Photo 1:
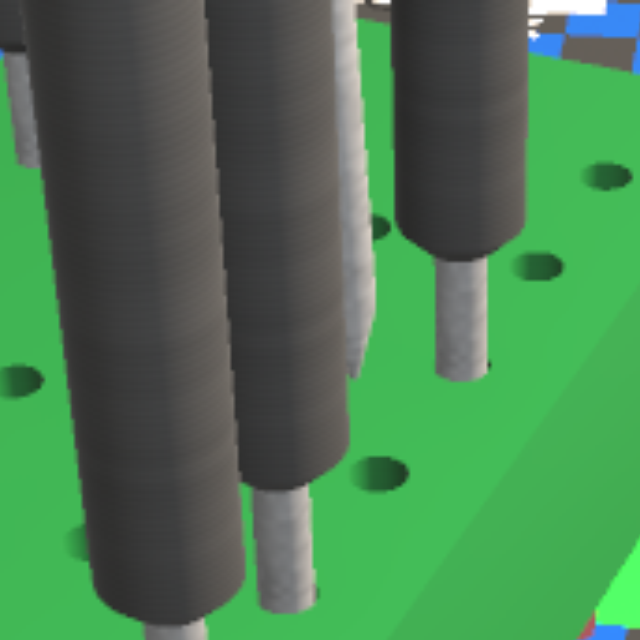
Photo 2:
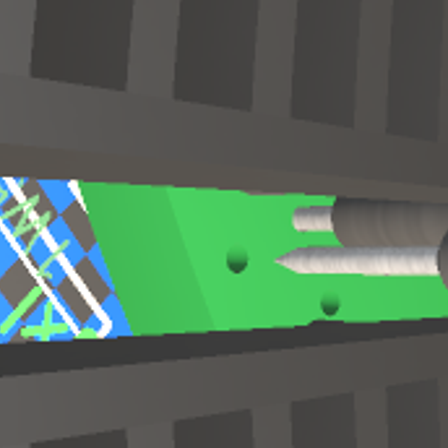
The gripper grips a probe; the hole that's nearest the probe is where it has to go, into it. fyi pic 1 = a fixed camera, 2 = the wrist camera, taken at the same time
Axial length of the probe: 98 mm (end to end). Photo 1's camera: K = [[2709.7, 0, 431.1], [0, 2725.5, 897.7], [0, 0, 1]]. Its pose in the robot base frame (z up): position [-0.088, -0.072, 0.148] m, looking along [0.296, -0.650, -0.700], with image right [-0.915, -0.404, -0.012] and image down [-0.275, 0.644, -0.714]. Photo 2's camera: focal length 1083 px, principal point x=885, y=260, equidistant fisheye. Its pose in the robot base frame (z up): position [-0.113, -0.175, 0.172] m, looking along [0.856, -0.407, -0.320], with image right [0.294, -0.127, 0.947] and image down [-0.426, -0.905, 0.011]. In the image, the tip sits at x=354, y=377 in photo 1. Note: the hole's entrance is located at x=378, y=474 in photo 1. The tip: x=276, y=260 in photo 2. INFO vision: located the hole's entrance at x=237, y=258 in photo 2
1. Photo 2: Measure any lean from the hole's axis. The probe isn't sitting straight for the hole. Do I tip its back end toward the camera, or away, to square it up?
Toward

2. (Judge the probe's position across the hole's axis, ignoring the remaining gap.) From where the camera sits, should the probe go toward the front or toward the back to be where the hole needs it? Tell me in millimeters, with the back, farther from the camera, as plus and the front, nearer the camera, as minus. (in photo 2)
-2.6 mm

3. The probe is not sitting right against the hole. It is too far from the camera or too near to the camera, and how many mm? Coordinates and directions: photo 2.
Too far from the camera, by 2.6 mm.

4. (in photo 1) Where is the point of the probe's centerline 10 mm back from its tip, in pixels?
x=344, y=255

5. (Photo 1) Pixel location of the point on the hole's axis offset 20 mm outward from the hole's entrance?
x=370, y=236

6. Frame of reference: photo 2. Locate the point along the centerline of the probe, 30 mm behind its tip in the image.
x=415, y=260

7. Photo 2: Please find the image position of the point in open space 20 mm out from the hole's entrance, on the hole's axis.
x=316, y=260

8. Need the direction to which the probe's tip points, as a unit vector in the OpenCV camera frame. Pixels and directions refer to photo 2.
[-0.96, 0.00, 0.27]

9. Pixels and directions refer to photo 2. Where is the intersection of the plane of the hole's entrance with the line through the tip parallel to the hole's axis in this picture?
x=249, y=259

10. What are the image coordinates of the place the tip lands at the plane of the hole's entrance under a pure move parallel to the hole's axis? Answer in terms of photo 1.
x=357, y=458

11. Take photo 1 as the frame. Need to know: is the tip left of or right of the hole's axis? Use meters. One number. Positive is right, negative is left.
-0.0015
